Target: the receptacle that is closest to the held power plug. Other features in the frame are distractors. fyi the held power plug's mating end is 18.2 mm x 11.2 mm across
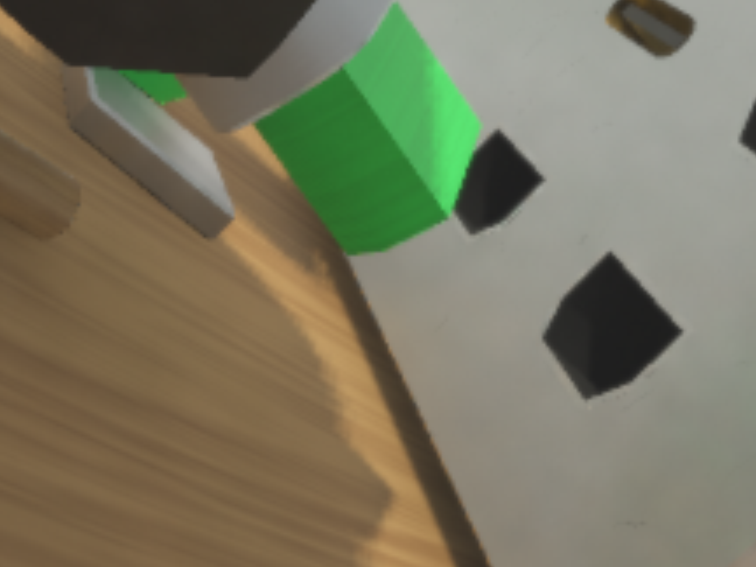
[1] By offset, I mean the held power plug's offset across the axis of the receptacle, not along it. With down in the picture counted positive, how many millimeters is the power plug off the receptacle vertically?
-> 3 mm

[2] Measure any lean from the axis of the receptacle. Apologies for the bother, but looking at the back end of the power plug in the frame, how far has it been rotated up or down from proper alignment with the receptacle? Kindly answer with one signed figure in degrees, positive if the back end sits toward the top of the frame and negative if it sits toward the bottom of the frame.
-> +11°

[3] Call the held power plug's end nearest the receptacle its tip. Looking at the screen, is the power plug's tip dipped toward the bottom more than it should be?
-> Yes

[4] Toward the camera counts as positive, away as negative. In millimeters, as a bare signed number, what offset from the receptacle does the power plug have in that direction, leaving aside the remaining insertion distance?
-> 5

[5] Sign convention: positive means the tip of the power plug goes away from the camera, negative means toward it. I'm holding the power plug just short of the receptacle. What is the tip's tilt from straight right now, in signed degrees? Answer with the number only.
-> -11

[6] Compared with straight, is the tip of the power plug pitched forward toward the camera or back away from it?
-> The tip is pitched forward toward the camera.
